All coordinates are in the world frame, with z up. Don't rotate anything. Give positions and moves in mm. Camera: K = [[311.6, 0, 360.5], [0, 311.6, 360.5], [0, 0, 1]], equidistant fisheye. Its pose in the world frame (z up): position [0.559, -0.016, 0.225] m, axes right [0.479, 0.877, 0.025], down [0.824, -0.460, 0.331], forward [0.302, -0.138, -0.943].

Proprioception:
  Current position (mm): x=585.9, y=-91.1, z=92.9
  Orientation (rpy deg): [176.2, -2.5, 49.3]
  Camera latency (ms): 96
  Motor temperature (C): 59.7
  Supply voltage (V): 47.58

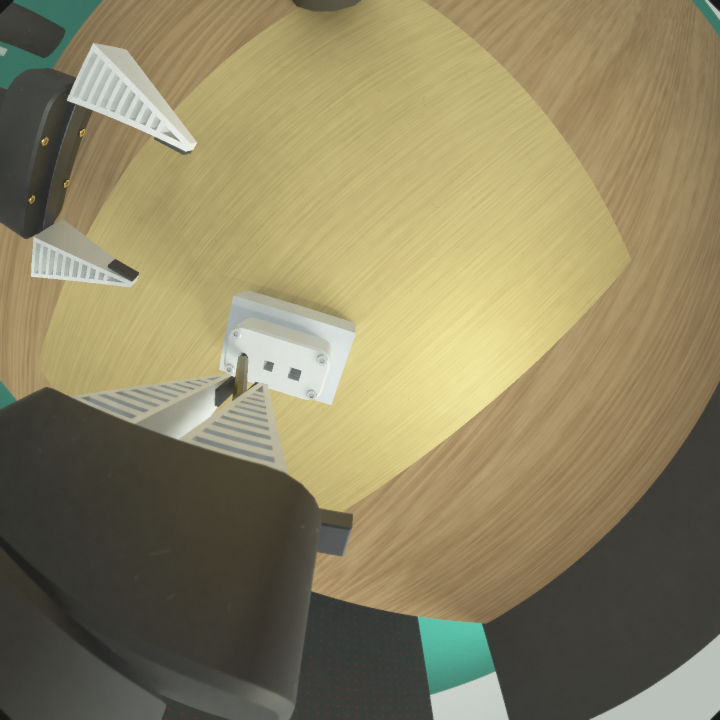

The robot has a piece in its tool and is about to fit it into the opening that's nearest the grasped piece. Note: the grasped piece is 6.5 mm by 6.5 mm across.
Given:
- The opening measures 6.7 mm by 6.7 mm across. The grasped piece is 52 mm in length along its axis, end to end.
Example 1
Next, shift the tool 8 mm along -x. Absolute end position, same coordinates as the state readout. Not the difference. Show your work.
Now at x=585.9, y=-91.1, z=92.9
Move by x=-8.0, y=0.0, z=0.0
x: 585.9 - 8.0 = 577.9
y: -91.1 + 0.0 = -91.1
z: 92.9 + 0.0 = 92.9
Answer: x=577.9, y=-91.1, z=92.9
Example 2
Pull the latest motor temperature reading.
59.7 C
